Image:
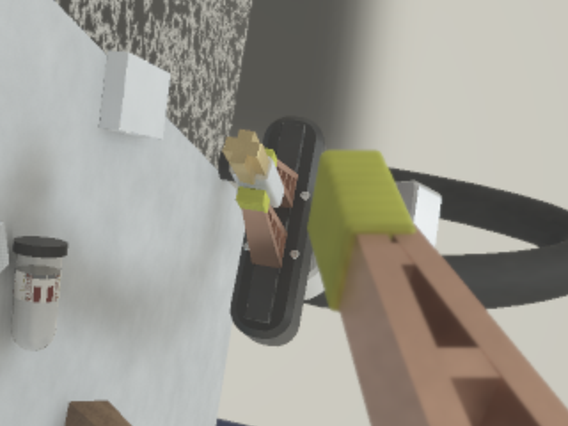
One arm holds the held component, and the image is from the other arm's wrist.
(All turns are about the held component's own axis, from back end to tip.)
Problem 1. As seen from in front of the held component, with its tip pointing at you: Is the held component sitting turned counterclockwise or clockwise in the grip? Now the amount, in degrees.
5.6 degrees clockwise
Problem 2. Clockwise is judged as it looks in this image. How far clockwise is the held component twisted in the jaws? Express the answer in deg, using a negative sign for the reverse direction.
5.6
